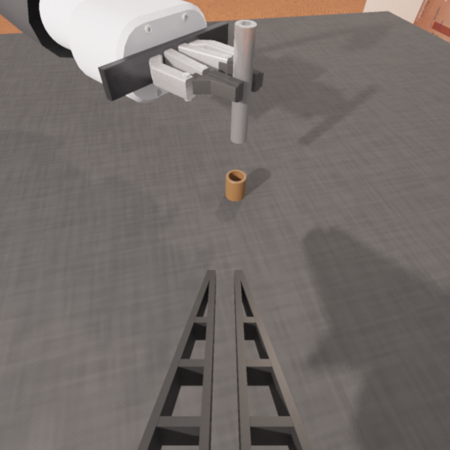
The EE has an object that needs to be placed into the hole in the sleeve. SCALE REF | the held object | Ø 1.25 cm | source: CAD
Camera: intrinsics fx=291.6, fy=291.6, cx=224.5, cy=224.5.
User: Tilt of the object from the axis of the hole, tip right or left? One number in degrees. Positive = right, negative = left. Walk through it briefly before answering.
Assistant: Tip at [238, 138]
50 mm back along its center line: [243, 69]
If it were straight, that would be at [243, 69]
The difference has a component of 0.0 px right
At about 1.6 px/mm, that's 0.0 / 1.6 = 0.0 mm
Its top leans asin(0.0 / 50) = 0° that way
Answer: 0
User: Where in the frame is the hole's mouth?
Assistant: [236, 176]
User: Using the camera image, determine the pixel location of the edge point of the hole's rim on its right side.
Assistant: [244, 176]
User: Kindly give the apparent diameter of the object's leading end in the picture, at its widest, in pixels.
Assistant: 16
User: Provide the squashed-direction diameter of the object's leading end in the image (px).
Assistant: 9
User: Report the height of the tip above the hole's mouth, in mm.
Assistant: 37.2
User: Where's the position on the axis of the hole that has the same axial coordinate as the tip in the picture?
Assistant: [238, 138]
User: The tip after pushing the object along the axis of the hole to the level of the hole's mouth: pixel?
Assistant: [236, 176]
